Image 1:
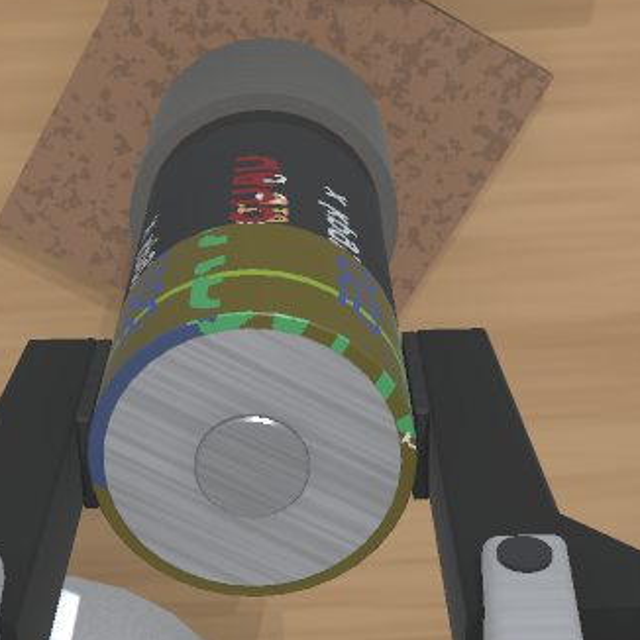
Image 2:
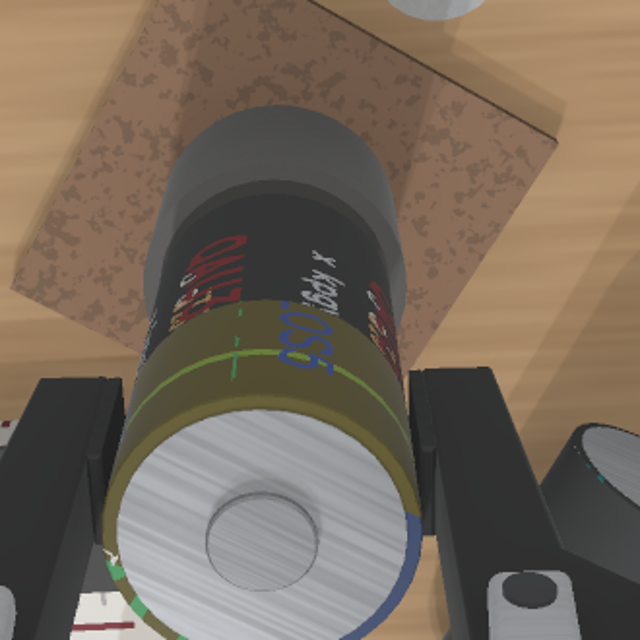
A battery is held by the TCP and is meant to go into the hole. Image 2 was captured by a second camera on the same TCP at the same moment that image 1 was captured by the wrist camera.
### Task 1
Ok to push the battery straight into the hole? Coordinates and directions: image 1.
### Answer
Yes. It's lined up and straight, so slide it straight in.
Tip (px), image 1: (263, 234)
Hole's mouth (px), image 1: (264, 222)
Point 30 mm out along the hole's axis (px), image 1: (259, 312)
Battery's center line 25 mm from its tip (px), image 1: (259, 310)
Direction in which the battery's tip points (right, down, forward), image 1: [-0.01, -0.40, 0.92]
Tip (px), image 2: (274, 302)
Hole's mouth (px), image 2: (275, 289)
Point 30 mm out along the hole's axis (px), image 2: (270, 381)
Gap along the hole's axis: 5 mm
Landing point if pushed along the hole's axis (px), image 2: (275, 290)
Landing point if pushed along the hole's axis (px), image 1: (263, 222)
